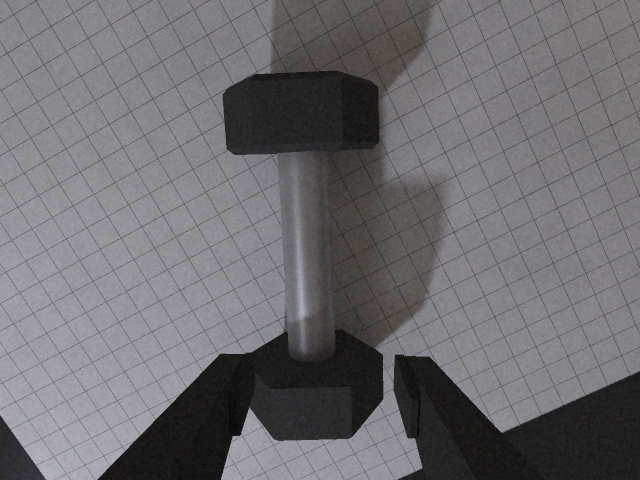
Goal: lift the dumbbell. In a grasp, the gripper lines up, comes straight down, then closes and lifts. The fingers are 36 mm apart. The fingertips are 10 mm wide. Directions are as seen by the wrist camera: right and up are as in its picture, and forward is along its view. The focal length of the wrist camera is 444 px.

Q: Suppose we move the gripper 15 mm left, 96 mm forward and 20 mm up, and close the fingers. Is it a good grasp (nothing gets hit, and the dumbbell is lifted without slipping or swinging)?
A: No.

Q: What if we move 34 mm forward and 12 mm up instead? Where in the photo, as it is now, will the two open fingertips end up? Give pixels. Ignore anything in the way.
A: (269, 304) and (377, 305)

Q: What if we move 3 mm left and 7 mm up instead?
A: (245, 344) and (383, 346)

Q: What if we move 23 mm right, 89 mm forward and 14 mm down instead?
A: (333, 344) and (412, 345)

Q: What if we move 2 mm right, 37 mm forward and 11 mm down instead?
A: (277, 371) and (382, 373)
